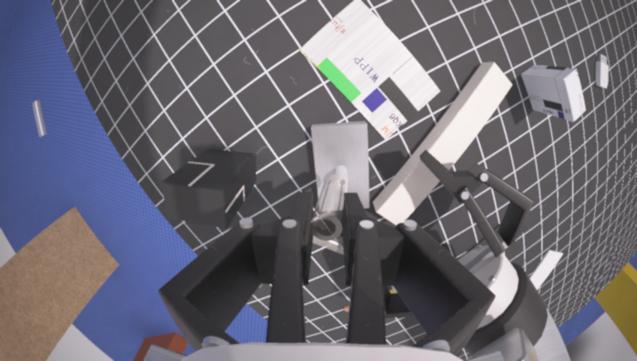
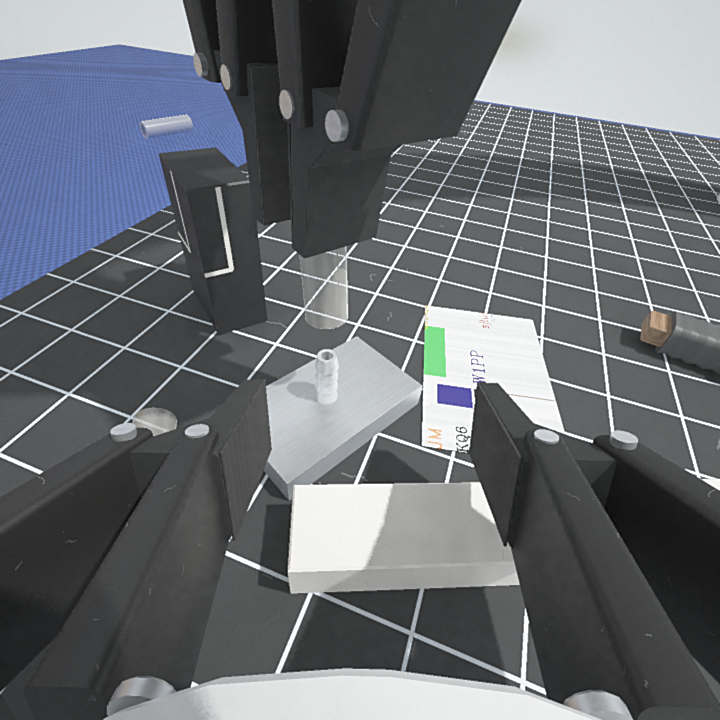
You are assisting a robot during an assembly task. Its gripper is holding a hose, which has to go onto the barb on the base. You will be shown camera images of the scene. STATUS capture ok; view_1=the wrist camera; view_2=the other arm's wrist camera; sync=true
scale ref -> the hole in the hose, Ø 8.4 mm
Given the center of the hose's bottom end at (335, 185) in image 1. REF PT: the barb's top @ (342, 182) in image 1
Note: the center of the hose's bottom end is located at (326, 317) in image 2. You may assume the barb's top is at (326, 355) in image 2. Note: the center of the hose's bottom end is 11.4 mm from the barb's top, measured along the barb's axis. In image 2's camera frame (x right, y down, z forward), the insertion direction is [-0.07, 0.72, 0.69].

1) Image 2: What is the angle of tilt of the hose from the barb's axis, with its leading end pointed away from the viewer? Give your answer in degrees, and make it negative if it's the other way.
-5

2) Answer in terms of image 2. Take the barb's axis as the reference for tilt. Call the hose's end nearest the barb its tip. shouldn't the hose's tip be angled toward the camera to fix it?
no

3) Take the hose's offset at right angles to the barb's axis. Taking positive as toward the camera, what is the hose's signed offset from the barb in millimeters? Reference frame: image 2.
-5.5 mm

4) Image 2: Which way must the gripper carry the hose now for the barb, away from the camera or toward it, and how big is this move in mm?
Toward the camera, 5.5 mm.

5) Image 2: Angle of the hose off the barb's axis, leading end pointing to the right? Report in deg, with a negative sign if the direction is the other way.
4
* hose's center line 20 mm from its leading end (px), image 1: (331, 201)
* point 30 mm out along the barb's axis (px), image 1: (345, 205)
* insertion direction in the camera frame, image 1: [0.02, -0.39, 0.92]
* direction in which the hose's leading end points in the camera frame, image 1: [0.14, -0.38, 0.91]
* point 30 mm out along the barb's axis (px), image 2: (328, 276)
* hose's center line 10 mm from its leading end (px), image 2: (325, 289)
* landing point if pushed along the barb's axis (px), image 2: (326, 344)
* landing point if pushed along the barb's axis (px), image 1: (334, 177)
